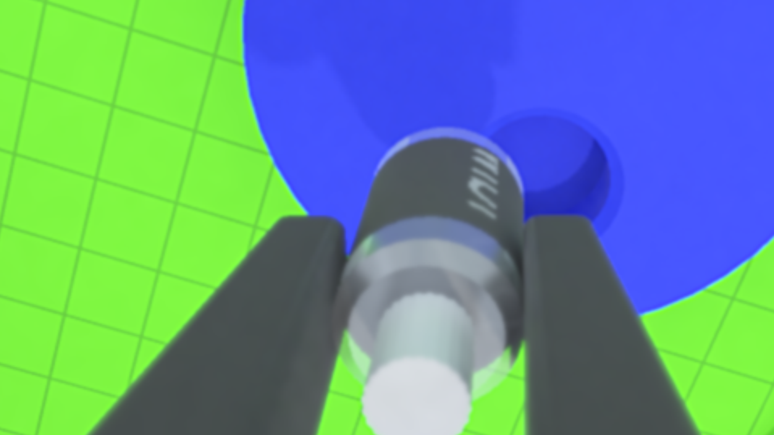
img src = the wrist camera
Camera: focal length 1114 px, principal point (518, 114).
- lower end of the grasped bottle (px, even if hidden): (448, 193)
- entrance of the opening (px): (541, 185)
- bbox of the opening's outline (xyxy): [471, 119, 611, 248]
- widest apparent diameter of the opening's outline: 141 px
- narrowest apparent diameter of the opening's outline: 128 px
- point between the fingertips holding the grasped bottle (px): (435, 266)
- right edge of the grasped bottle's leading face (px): (508, 195)
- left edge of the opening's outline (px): (471, 182)
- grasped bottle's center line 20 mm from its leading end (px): (437, 261)
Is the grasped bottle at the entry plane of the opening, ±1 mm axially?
no
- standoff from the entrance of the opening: 17.1 mm
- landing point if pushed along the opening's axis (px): (454, 145)
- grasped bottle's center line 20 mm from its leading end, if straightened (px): (437, 263)
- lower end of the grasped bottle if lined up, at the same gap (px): (543, 236)
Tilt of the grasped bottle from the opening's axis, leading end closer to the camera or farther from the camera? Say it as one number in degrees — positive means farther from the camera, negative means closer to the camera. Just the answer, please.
0.7
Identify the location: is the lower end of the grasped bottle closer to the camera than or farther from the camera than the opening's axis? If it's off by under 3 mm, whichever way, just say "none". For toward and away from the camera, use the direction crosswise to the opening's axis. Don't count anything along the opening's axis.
closer
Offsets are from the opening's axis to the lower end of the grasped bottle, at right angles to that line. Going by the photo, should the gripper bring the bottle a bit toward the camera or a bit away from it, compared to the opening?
A bit away from the camera, 5.8 mm.
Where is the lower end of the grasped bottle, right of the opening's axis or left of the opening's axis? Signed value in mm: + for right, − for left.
-13.1
